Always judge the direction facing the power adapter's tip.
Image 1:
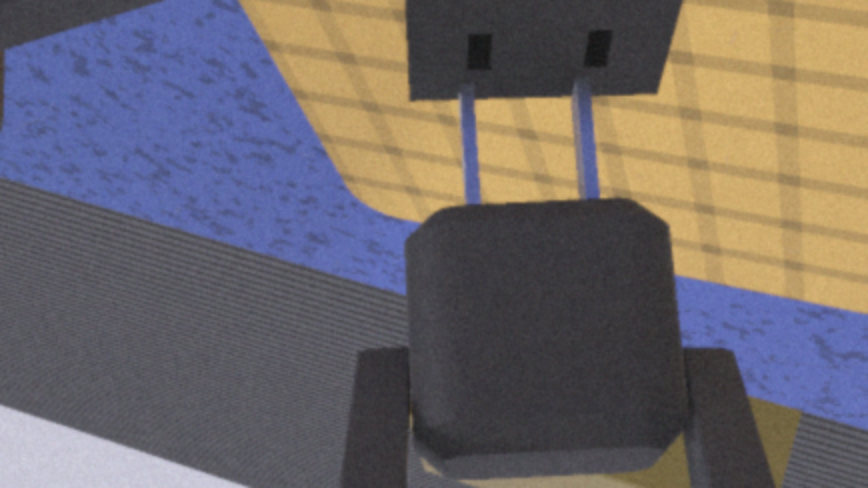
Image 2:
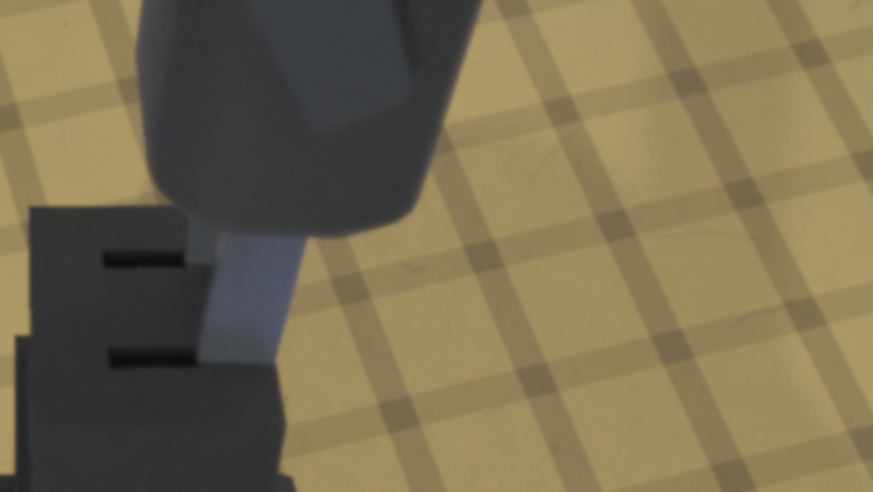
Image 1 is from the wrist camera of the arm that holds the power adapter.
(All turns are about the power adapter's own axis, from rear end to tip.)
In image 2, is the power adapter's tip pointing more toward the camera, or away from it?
Away
